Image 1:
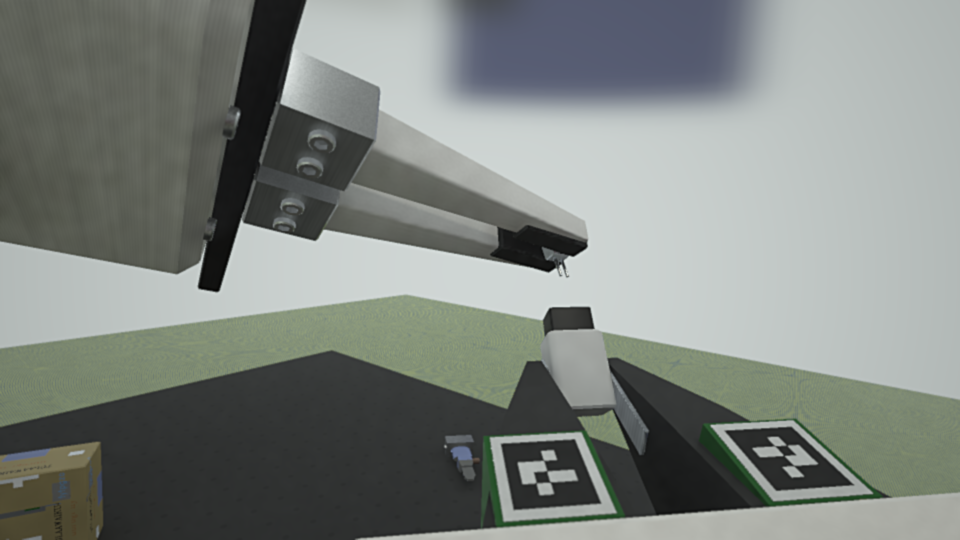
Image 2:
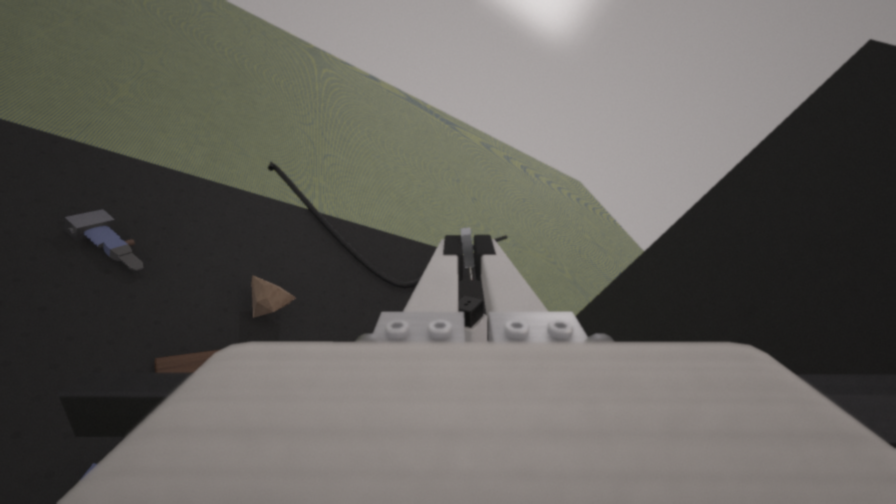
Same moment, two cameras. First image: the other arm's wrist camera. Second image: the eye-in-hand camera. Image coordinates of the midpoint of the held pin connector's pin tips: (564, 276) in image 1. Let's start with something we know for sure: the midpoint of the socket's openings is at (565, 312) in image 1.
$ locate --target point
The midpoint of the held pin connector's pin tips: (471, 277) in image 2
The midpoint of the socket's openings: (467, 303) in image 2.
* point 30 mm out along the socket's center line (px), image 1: (550, 219)
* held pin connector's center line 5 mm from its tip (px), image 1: (558, 260)
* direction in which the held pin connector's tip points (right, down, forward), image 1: [0.21, 0.85, -0.49]
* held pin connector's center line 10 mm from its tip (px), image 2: (468, 253)
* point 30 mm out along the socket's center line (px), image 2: (467, 227)
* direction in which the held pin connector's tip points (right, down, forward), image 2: [0.13, 0.90, 0.43]
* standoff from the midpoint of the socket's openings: 1.0 cm
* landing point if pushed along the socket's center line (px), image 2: (471, 302)
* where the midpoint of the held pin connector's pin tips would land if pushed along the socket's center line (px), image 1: (570, 310)
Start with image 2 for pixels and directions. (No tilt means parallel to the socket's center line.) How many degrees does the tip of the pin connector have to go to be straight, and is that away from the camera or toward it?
6.2°, toward the camera
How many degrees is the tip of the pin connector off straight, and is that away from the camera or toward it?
6.2°, away from the camera
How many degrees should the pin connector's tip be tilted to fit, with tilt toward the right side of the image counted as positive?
-5.8°
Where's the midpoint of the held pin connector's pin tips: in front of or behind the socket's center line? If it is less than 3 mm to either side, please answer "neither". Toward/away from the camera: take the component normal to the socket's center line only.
neither
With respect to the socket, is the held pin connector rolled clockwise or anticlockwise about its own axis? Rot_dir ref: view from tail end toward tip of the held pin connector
anticlockwise
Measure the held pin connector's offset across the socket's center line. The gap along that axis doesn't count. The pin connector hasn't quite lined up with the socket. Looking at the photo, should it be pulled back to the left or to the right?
It should be pulled back to the left.
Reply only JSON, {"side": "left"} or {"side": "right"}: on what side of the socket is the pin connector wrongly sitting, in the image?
{"side": "right"}
